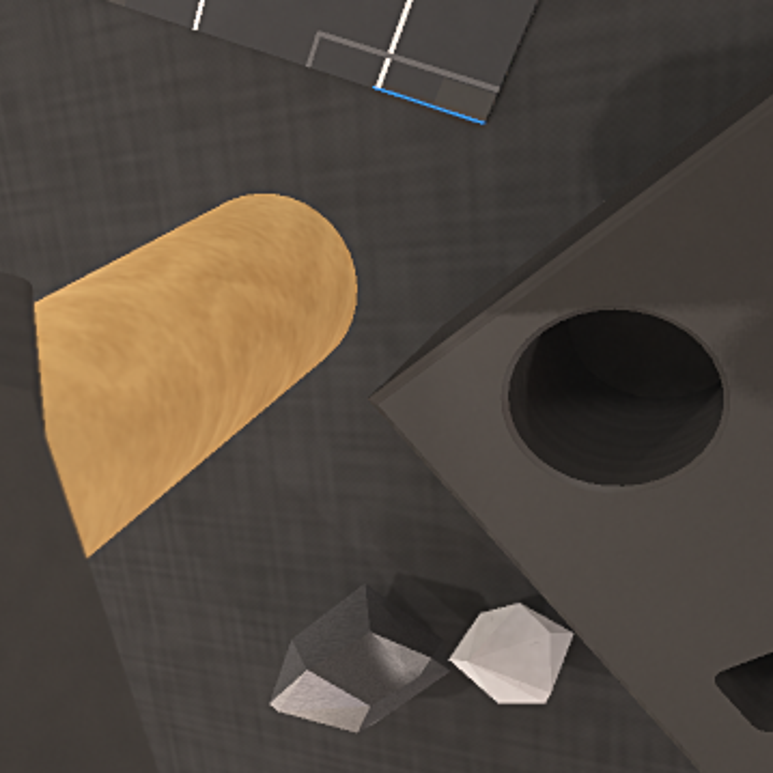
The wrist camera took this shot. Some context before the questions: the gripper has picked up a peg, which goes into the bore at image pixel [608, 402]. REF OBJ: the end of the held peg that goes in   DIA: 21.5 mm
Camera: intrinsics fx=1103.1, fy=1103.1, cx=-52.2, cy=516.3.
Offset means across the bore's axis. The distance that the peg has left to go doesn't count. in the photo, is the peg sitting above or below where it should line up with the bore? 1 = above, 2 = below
1
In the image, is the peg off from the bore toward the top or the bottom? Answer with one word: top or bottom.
top
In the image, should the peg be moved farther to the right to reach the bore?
Yes
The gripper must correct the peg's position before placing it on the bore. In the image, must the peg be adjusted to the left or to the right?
To the right
